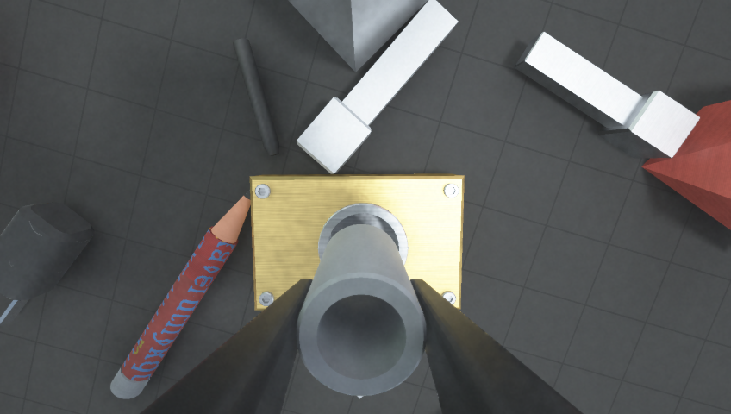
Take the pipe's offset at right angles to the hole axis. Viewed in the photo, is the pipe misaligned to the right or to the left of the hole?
Left
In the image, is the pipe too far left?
Yes
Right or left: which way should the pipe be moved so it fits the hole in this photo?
right
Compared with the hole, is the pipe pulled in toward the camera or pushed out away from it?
Pushed out
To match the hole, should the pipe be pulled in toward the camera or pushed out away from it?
Pulled in
